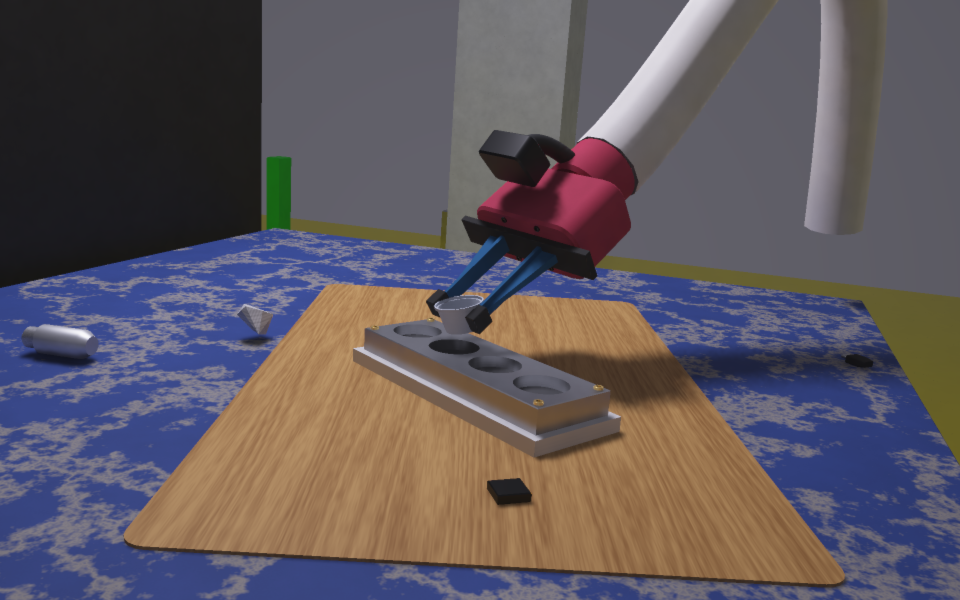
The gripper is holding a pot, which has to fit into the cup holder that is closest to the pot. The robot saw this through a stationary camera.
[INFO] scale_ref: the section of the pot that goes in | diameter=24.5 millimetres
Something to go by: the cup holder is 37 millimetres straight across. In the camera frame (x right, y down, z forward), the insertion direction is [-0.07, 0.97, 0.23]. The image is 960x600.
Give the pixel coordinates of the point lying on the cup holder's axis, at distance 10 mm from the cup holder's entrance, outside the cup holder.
[455, 333]
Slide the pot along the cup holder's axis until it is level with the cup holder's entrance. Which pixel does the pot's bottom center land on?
[461, 344]
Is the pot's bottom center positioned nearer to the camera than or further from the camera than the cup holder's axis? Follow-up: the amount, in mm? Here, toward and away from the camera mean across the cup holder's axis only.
Can't tell exactly from this view: somewhere between 1.0 mm nearer and 9.0 mm further. I'd look again from closer, or from another side.
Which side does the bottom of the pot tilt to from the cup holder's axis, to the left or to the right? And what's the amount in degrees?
12° right
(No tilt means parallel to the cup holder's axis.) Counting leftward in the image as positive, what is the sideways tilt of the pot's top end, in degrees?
12°
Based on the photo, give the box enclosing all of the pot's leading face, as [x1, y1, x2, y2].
[446, 323, 479, 334]
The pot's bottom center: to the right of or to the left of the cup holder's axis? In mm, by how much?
5.5 mm right
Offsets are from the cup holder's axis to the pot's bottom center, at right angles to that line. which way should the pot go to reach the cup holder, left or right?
left
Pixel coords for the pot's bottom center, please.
[462, 328]
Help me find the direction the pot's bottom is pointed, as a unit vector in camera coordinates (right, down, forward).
[0.14, 0.95, 0.27]
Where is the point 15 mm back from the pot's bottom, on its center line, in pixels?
[459, 309]
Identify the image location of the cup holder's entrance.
[454, 346]
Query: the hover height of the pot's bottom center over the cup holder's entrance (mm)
12.1
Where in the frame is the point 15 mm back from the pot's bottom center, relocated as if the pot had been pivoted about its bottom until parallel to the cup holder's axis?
[464, 308]
